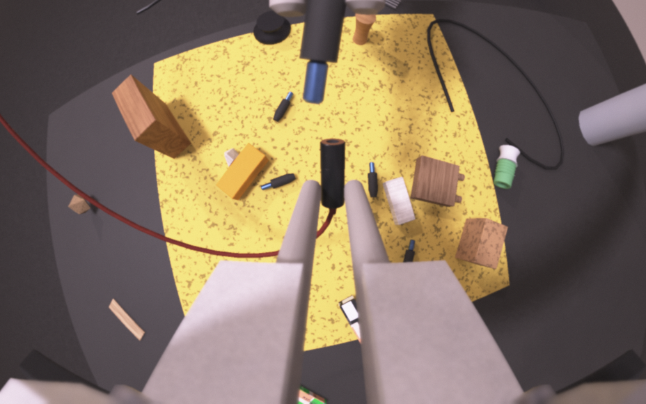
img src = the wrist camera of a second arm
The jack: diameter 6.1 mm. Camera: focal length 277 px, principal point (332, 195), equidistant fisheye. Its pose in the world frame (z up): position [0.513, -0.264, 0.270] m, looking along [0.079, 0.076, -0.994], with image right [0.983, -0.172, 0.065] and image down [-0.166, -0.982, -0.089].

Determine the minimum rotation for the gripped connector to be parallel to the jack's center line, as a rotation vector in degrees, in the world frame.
[0, -4, 7]

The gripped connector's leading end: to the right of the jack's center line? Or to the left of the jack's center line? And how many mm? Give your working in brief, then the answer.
Tip at (312, 102), jack at (332, 141)
Gap along the axis ≈ 25.8 mm
Pushed straight in, it lands at (314, 193)
Its miss has a component of 17.4 px to the left
Scale that way ≈ 2.65 px/mm
Offset = 17.4 / 2.65 = 6.6 mm
Final answer: 6.6 mm left

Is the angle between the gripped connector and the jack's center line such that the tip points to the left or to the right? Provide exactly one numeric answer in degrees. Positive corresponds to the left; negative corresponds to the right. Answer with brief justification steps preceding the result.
Tip at (312, 102)
20 mm back along its center line: (323, 26)
If it were straight, that would be at (311, 25)
The difference has a component of 11.5 px to the right
At about 4.07 px/mm, that's 11.5 / 4.07 = 2.8 mm
Its back end leans asin(2.8 / 20) = 8° that way, so its tip points to the left
Final answer: 8

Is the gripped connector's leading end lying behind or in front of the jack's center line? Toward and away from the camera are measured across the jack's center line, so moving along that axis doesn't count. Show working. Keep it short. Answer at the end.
Tip at (312, 102), jack at (332, 141)
Gap along the axis ≈ 25.8 mm
Pushed straight in, it lands at (314, 193)
Its miss has a component of 48.6 px toward the viewer
Scale that way ≈ 0.89 px/mm
Offset = 48.6 / 0.89 = 54.6 mm
Final answer: In front

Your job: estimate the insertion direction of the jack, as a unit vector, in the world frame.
[-0.11, -0.84, -0.53]

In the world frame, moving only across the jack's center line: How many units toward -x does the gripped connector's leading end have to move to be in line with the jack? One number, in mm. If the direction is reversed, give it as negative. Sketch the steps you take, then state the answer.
Move to the right ≈ 6.6 mm, along [0.99, -0.16, 0.04]
Move away from the viewer ≈ 54.5 mm, along [0.12, 0.51, -0.85]
x: 6.6 × 0.99 + 54.5 × 0.12 = 13.1 mm
Final answer: -13.1

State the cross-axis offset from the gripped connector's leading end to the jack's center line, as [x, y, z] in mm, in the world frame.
[13.0, 27.0, -46.0]
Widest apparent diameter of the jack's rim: 13 px
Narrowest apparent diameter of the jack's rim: 4 px
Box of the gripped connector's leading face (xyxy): [305, 101, 320, 104]
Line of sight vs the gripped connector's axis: 83°
